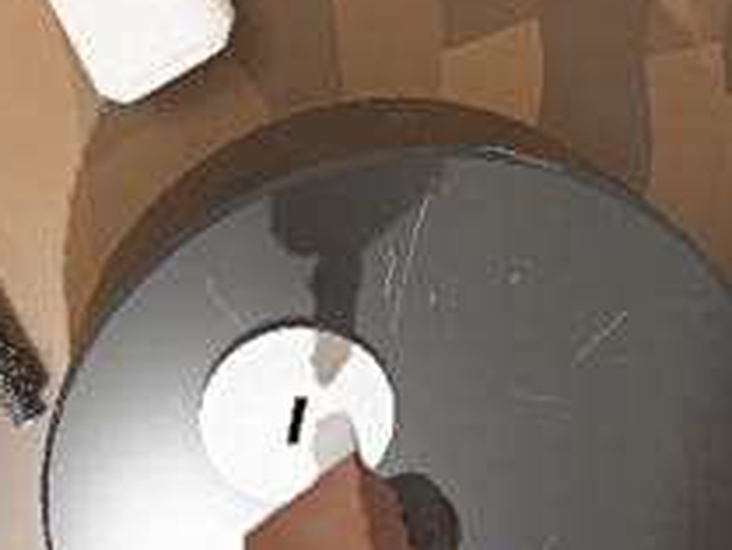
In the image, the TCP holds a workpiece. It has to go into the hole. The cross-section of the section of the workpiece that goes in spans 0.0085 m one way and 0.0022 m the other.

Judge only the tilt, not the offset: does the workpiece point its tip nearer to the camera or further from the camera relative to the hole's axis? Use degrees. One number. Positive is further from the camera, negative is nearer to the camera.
2.7

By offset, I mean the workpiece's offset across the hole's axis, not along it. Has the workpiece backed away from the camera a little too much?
No

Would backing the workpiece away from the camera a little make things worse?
No

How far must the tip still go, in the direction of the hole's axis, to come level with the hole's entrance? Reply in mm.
6 mm

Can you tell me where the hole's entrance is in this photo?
[296, 420]

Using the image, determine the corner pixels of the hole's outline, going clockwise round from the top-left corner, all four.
[294, 394], [309, 396], [299, 446], [283, 444]

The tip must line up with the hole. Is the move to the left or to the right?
left

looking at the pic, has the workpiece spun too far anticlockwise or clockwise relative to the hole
clockwise

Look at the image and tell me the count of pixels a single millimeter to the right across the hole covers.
6.4

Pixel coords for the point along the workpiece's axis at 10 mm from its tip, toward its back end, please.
[330, 451]

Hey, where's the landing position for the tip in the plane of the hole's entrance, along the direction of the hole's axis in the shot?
[321, 406]

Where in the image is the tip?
[324, 423]

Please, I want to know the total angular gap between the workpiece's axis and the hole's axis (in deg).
2.7 deg
